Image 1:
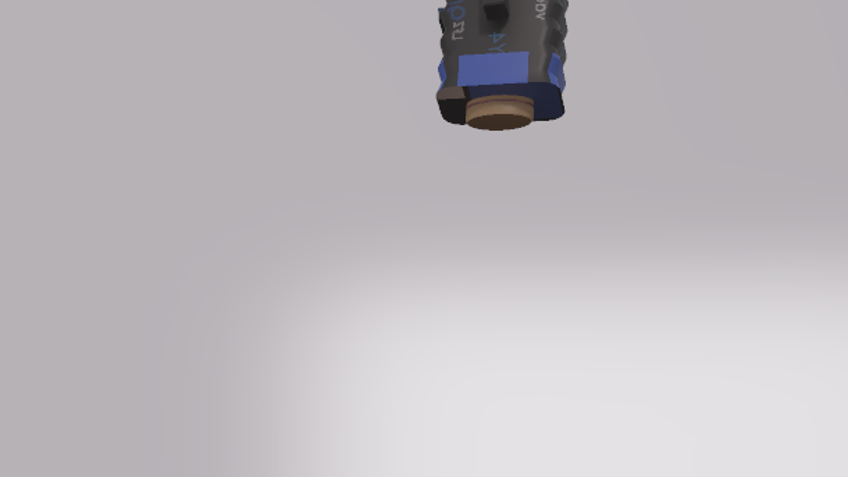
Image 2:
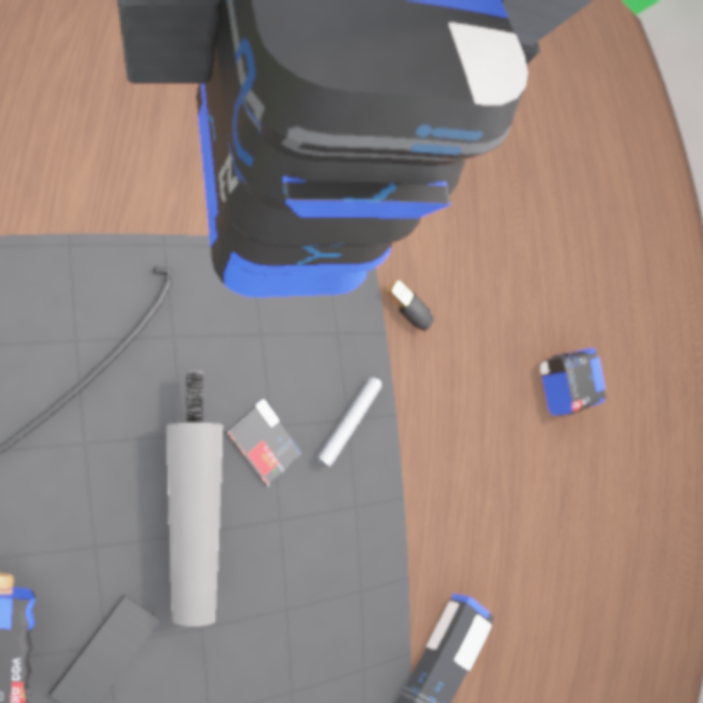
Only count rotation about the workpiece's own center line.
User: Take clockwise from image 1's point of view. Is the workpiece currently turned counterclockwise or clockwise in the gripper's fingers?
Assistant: clockwise
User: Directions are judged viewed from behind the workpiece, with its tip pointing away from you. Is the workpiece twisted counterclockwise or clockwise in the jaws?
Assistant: counterclockwise
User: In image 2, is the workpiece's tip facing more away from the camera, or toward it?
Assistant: away
